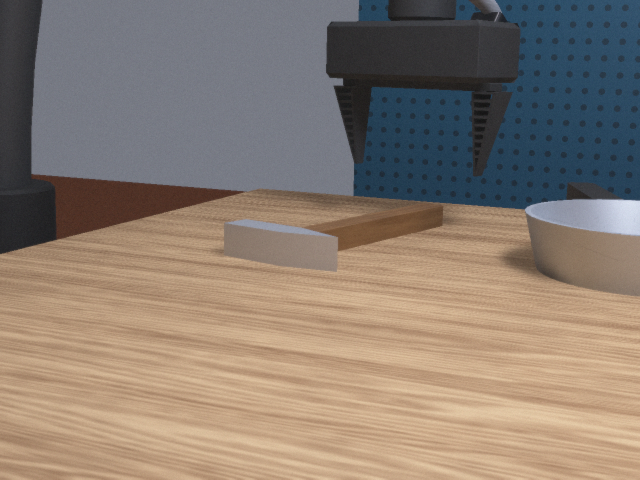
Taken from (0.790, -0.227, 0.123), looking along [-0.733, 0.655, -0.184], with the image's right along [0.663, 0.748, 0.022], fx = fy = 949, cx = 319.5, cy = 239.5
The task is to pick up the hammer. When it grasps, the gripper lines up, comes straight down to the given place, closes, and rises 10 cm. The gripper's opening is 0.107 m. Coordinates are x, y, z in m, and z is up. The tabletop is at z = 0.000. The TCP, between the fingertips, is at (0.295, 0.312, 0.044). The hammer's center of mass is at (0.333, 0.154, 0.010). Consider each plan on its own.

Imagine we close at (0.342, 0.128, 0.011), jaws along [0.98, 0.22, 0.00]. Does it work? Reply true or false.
false

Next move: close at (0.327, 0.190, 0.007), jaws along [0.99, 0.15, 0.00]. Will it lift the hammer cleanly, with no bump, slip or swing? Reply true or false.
true
